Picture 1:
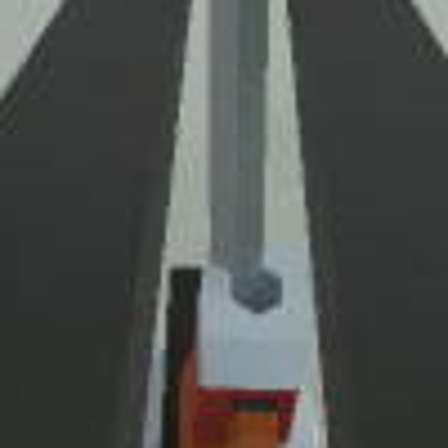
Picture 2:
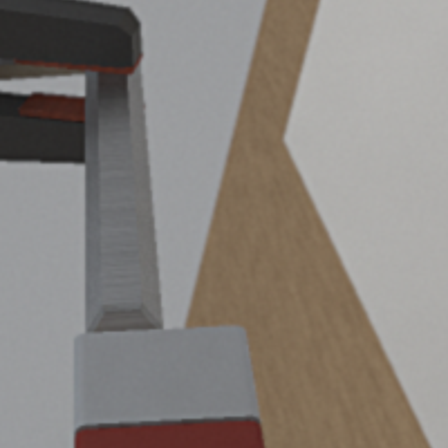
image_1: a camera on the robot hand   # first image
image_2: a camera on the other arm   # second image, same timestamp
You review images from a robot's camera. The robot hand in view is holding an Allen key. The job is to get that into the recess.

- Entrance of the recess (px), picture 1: [257, 289]
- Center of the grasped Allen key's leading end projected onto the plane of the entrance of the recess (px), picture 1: [228, 306]
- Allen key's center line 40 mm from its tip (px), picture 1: [238, 13]
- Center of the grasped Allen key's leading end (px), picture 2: [124, 333]
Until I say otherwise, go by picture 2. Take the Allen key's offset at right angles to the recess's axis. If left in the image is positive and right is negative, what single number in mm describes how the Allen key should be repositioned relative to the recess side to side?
-3.1 mm
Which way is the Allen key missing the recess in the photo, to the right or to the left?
It's missing it to the left.
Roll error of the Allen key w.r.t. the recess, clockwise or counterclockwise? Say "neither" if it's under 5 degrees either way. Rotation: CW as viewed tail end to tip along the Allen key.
neither
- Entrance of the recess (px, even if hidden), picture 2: [160, 385]
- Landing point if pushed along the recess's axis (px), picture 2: [129, 417]
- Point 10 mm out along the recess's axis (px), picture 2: [154, 310]
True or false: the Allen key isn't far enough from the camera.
False
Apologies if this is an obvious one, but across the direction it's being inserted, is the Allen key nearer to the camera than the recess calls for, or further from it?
further
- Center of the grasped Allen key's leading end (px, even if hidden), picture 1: [236, 252]
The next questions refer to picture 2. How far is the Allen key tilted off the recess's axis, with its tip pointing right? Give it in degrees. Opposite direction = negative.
-0.3
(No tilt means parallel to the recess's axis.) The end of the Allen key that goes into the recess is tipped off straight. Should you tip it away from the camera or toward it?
away
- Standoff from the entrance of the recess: 11.0 mm
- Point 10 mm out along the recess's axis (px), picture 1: [265, 239]
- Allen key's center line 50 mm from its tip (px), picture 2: [114, 100]
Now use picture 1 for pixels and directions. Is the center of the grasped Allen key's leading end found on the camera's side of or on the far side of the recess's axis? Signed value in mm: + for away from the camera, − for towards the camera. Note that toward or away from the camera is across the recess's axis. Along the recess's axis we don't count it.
-3.6
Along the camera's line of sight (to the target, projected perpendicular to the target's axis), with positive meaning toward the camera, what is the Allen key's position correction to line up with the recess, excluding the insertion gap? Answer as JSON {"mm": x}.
{"mm": -3.6}
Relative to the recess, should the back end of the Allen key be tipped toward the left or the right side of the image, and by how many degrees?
Toward the right side, 5.7 degrees
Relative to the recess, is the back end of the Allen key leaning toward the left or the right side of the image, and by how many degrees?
Toward the left side, 5.7 degrees
